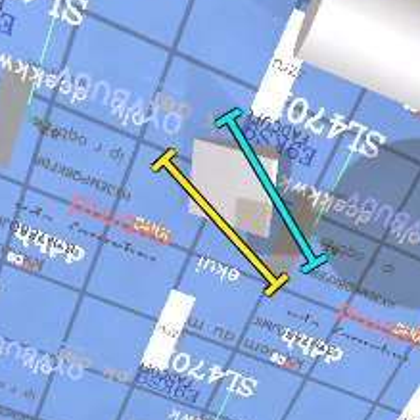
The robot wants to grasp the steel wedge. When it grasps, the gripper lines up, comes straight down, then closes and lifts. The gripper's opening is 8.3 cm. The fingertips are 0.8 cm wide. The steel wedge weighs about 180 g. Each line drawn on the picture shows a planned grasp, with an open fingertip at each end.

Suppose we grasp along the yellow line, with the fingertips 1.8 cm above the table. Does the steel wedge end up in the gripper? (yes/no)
no
